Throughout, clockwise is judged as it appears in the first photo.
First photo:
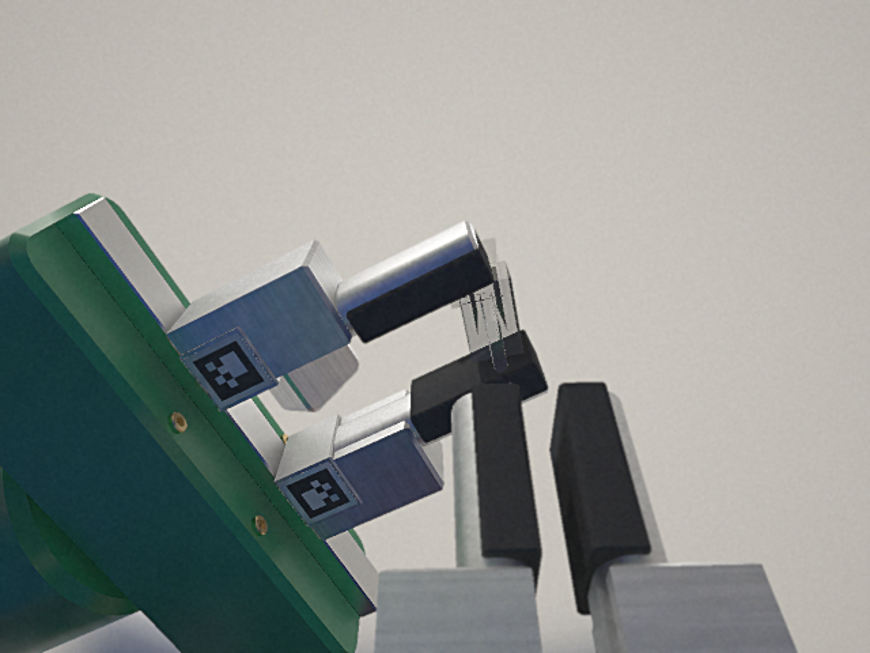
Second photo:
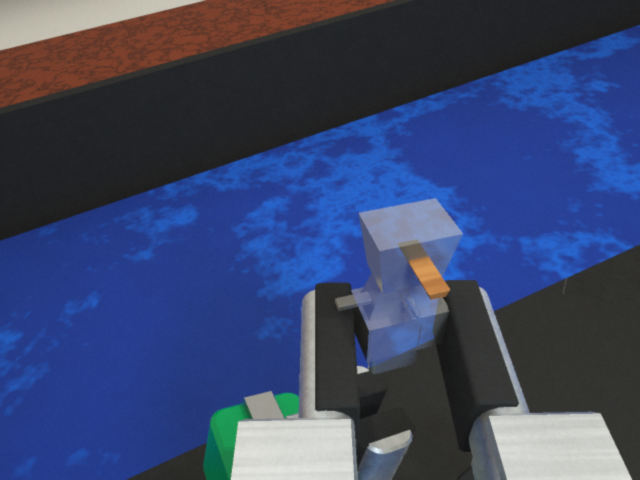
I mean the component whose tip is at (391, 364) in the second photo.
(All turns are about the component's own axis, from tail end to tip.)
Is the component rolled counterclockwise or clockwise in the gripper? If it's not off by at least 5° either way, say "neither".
Clockwise
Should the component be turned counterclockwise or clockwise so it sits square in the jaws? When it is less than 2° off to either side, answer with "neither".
Counterclockwise
